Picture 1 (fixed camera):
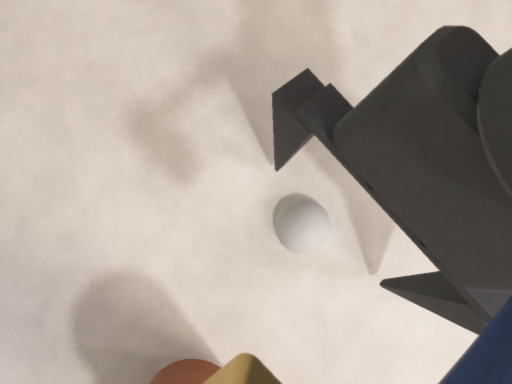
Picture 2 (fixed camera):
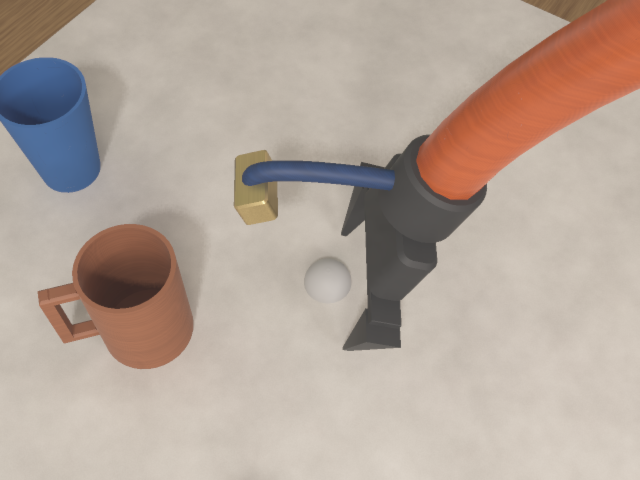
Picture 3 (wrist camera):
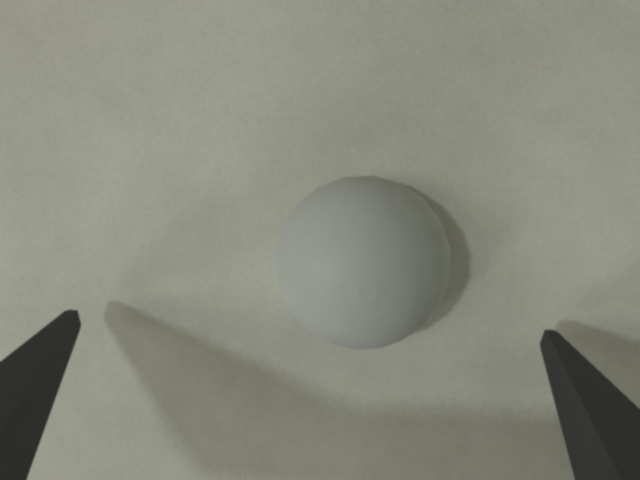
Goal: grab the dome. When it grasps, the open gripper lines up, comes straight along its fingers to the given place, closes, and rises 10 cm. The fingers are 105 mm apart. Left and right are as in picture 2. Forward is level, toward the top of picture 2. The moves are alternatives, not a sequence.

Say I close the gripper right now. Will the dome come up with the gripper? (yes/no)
no

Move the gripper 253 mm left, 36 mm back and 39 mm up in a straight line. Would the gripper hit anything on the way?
Yes

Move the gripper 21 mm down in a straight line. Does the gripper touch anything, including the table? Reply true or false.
true
